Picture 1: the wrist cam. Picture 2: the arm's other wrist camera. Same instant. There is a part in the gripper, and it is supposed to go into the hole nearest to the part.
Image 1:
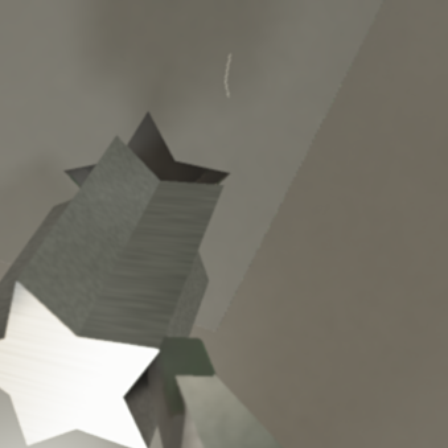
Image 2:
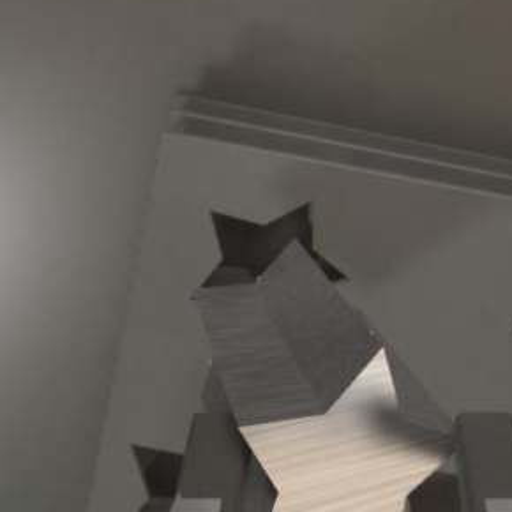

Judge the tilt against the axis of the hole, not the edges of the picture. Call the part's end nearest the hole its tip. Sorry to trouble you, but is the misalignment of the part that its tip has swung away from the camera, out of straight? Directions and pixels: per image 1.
No
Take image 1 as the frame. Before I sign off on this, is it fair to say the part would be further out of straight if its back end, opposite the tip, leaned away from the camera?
Yes
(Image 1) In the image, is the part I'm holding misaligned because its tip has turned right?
Yes
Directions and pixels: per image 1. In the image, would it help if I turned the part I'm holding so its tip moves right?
No
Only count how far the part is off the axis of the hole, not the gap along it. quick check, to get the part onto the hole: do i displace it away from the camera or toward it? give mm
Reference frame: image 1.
away from the camera, 2.5 mm
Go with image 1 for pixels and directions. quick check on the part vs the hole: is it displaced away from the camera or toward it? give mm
toward the camera, 2.5 mm
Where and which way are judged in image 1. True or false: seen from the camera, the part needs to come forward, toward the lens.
False
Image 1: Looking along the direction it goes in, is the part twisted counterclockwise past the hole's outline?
Yes.
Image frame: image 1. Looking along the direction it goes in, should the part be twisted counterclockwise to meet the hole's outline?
No.
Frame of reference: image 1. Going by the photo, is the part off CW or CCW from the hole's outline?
It's off 15.0° CCW.
